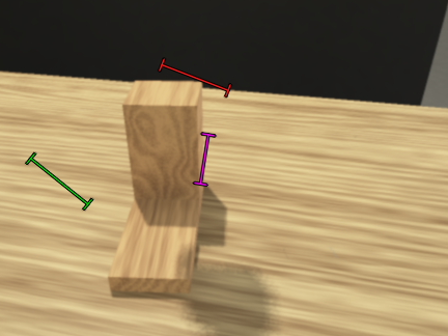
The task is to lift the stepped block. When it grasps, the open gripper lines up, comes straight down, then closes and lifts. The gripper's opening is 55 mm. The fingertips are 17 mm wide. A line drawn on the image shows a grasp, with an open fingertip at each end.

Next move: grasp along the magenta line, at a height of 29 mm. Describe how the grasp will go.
It's held firmly, and lifts cleanly.
